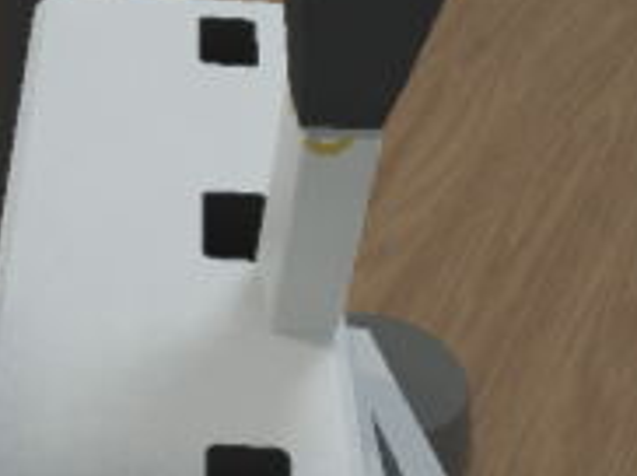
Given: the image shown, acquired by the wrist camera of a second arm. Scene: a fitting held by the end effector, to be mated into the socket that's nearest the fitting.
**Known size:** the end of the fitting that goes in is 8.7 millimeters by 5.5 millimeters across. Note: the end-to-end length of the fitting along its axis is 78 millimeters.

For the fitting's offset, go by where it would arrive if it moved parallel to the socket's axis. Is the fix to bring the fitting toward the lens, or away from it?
Away from the lens, 8 mm.
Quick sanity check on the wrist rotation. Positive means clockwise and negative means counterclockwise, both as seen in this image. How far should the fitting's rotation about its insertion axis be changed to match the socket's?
5°
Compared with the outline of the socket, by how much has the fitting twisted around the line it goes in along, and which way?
Anticlockwise, 5°.
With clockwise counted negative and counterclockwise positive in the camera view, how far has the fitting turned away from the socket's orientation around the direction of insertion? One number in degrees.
+5°
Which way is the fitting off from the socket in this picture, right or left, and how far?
Right, 6 mm
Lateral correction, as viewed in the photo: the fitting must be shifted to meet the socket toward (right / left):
Left
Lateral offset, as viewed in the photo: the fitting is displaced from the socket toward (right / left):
Right
